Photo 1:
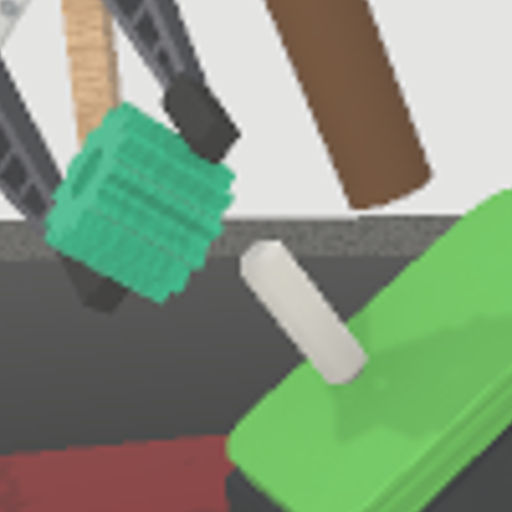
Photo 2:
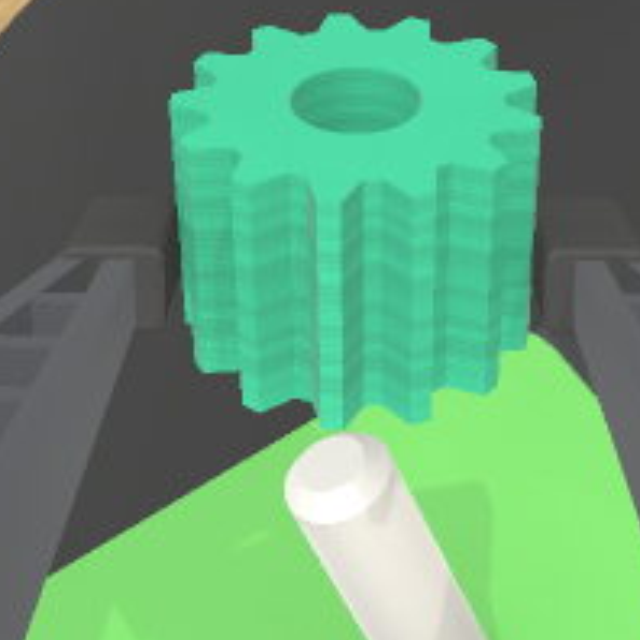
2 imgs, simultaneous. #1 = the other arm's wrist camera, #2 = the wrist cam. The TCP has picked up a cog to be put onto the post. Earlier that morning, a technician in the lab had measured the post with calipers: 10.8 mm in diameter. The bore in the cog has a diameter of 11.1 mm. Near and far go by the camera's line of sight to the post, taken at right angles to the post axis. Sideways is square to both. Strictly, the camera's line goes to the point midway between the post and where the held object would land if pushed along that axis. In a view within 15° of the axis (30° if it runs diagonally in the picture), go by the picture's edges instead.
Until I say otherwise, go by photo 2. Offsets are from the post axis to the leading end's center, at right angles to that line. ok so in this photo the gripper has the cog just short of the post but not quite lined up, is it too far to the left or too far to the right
too far to the right
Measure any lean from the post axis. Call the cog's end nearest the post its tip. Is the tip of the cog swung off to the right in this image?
No.
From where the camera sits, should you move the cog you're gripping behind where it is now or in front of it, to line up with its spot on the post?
In front
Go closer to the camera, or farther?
Closer.
